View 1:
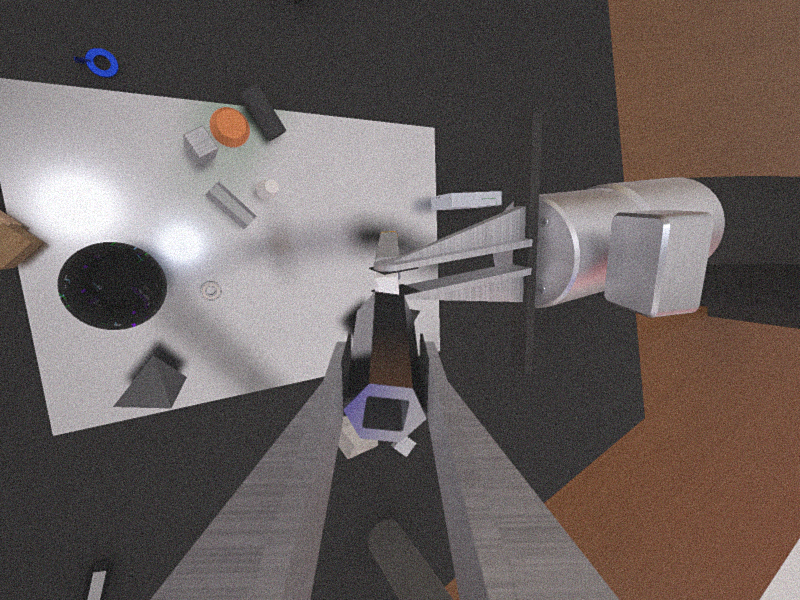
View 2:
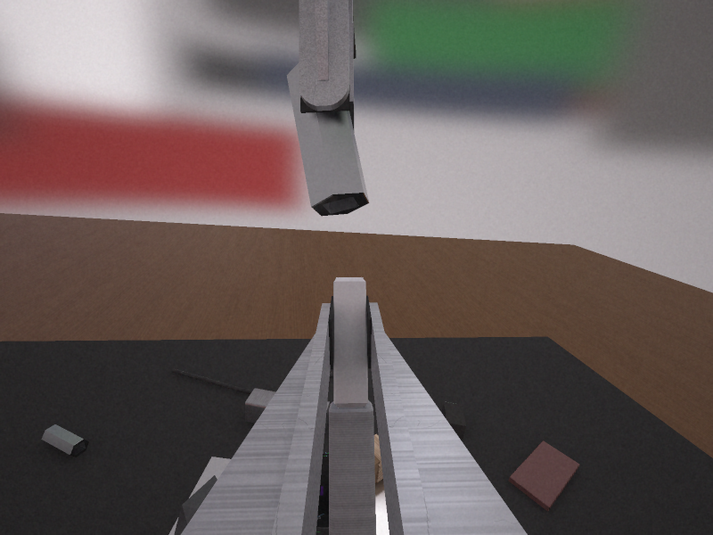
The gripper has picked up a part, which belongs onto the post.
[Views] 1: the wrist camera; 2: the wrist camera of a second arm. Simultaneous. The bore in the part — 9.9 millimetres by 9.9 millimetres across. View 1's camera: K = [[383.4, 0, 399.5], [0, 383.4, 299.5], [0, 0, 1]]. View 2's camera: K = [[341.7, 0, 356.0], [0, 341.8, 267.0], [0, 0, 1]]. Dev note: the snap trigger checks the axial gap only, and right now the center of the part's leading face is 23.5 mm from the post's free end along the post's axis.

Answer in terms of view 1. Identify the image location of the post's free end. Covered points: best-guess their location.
(386, 289)
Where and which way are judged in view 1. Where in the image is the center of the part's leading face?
(385, 314)
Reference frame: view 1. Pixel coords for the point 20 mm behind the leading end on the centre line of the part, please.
(385, 348)
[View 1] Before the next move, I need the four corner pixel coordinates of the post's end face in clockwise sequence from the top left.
(375, 280), (395, 279), (397, 298), (377, 299)
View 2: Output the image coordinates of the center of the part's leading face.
(341, 205)
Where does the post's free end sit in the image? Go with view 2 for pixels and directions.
(349, 278)
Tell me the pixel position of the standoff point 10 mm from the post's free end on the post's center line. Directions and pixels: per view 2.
(349, 246)
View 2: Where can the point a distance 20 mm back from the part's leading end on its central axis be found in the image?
(329, 148)
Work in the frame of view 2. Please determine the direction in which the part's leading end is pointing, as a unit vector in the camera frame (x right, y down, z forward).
[0.20, 0.97, -0.17]
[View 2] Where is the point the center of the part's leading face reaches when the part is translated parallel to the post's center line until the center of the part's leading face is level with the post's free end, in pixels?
(341, 279)
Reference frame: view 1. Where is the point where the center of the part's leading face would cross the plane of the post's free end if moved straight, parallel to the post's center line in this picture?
(386, 295)
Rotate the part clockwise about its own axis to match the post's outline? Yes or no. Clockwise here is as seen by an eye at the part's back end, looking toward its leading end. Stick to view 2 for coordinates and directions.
no
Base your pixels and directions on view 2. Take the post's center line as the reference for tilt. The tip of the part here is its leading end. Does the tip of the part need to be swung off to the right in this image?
No.
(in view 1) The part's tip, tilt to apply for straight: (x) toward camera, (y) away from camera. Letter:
y
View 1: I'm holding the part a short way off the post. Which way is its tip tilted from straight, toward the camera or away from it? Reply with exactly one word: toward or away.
toward
